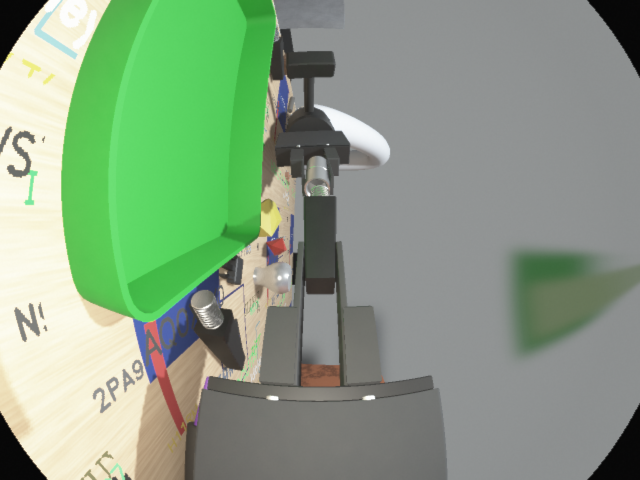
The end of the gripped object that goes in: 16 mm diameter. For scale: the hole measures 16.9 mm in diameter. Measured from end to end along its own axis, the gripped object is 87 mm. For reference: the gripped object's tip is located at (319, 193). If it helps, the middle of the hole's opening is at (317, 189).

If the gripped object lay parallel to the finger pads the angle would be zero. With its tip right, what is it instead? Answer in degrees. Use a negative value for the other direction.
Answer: 0
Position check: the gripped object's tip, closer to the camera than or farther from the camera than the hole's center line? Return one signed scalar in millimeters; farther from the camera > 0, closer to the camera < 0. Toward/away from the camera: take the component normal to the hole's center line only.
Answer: -5
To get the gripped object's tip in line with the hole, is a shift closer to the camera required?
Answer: No
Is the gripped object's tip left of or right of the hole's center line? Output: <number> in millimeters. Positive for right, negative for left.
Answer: +2
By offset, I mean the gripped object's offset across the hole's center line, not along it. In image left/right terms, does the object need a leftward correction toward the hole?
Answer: Yes
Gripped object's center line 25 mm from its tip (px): (320, 211)
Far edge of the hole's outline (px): (317, 197)
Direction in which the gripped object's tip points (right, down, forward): [0.00, -0.68, 0.73]
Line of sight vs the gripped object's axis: 31°
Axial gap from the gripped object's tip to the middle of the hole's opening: 15 mm
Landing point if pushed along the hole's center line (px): (319, 184)
